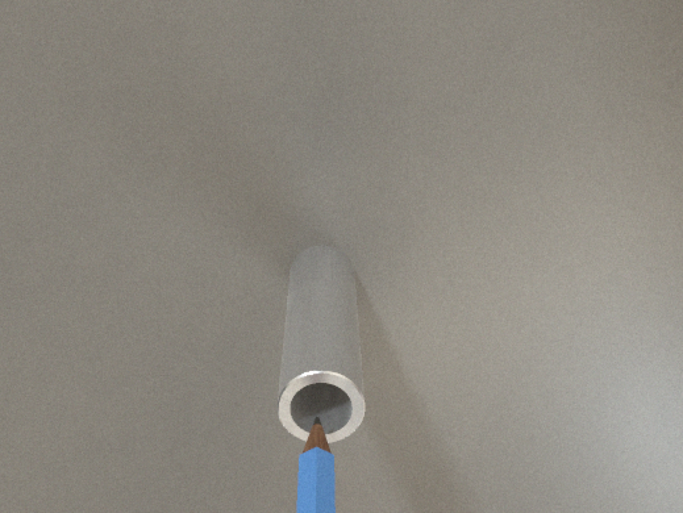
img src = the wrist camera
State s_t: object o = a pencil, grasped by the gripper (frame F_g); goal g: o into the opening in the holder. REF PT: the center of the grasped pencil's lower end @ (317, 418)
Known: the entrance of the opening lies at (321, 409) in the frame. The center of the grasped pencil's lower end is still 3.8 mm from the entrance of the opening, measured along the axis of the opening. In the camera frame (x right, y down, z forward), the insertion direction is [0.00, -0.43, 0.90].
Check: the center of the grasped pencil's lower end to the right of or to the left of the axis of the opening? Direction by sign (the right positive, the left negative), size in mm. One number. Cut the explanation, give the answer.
-0.9
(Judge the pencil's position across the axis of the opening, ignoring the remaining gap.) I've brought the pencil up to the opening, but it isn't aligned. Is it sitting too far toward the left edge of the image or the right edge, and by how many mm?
The left edge, 0.9 mm
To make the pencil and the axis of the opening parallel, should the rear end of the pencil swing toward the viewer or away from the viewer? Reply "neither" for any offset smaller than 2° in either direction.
neither
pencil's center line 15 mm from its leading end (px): (316, 460)
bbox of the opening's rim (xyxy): [290, 382, 352, 434]
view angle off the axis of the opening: 35°
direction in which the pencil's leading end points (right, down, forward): [-0.01, -0.43, 0.91]
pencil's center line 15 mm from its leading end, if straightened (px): (316, 460)
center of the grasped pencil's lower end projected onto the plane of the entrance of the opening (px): (317, 408)
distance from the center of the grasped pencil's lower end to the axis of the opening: 0.9 mm
